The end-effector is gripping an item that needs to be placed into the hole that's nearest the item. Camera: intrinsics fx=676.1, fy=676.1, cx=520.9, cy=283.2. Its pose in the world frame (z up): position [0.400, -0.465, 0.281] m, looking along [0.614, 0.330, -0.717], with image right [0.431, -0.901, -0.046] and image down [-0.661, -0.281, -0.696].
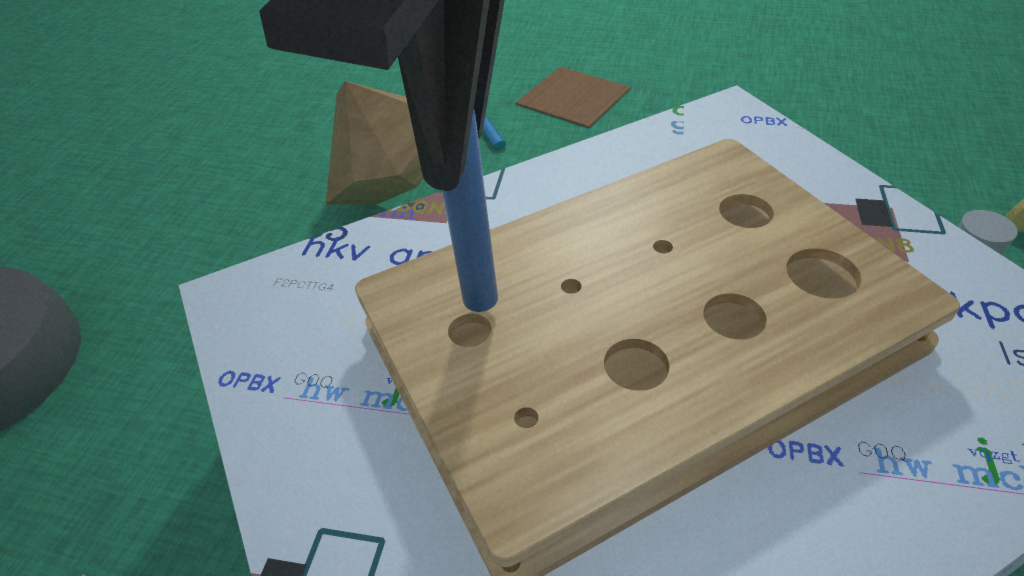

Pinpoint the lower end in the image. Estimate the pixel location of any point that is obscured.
[480, 300]

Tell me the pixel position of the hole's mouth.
[469, 329]

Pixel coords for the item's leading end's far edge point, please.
[479, 290]

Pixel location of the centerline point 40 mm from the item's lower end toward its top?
[465, 205]

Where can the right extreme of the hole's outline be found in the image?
[491, 326]

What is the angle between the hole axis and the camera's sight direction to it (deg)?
41°

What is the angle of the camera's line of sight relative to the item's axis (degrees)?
40°

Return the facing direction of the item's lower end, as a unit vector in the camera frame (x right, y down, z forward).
[0.05, 0.65, 0.76]

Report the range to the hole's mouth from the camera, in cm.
20.7 cm

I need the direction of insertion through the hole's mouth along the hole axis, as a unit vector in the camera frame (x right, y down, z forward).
[0.05, 0.70, 0.72]

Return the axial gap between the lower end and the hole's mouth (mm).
4 mm

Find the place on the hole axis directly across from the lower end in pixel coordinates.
[468, 322]

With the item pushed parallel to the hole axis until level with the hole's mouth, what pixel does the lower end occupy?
[481, 308]

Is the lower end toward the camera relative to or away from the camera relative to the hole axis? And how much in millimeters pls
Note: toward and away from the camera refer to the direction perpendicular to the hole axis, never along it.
Away, 8 mm

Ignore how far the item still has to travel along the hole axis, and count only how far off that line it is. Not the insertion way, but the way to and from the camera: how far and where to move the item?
8 mm closer to the camera

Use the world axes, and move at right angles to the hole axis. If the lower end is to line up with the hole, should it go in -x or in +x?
-x

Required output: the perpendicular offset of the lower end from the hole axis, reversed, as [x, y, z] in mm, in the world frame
[-9.4, -0.8, 0.0]

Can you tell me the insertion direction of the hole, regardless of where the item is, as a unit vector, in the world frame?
[0.00, 0.00, -1.00]

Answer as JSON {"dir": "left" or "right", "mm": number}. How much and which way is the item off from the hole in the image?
{"dir": "right", "mm": 5}

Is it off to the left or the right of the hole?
right

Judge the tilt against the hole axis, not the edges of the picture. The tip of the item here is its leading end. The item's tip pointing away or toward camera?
away

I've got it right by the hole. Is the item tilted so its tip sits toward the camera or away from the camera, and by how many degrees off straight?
Tip away from the camera, 3°
